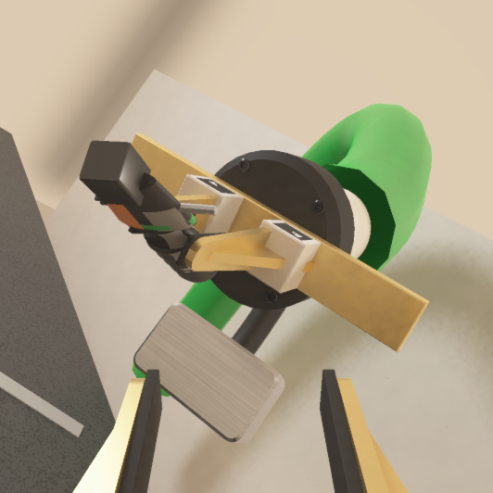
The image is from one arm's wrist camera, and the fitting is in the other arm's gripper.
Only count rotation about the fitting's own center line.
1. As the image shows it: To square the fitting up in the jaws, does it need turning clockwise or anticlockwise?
Clockwise

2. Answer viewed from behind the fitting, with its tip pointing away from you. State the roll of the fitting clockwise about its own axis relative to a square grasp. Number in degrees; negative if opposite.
25.4
